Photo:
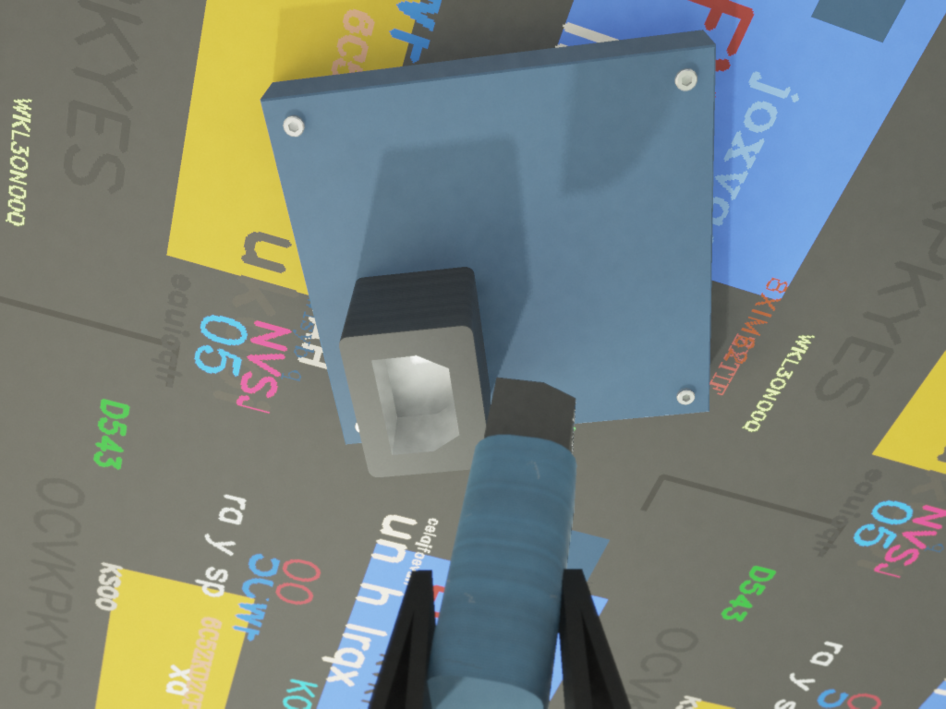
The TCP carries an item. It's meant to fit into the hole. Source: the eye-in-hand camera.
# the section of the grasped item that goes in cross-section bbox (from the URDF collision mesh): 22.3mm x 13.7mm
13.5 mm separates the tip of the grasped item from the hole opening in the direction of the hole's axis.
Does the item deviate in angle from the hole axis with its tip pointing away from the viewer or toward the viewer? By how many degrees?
Toward, 18°

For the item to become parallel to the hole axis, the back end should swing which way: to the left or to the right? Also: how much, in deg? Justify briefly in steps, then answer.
Tip at (536, 419)
50 mm back along its center line: (488, 696)
If it were straight, that would be at (553, 642)
The difference has a component of 59.1 px to the left
At about 7.22 px/mm, that's 59.1 / 7.22 = 8.2 mm
Its back end leans asin(8.2 / 50) = 9° that way, so its tip points to the right
Answer: Right, 9°

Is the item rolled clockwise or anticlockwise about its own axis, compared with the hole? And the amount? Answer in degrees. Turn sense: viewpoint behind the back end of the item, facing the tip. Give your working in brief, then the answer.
Across its tip, its midline runs from (498, 414) to (574, 423)
Matched to the hole, that would run from (499, 417) to (574, 421)
So it's rolled about 6° clockwise
Answer: Clockwise, 6°

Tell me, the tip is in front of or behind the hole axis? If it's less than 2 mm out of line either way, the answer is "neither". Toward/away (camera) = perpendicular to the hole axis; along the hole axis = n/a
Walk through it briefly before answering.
Tip at (536, 419), hole at (418, 405)
Gap along the axis ≈ 13.5 mm
Pushed straight in, it lands at (533, 377)
Its miss has a component of 30.8 px toward the viewer
Scale that way ≈ 4.25 px/mm
Offset = 30.8 / 4.25 = 7.2 mm
Answer: In front

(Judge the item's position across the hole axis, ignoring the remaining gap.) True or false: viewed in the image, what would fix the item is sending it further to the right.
False

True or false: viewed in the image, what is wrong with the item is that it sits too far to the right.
True
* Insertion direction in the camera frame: [0.01, -0.53, 0.85]
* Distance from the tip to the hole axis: 23.4 mm
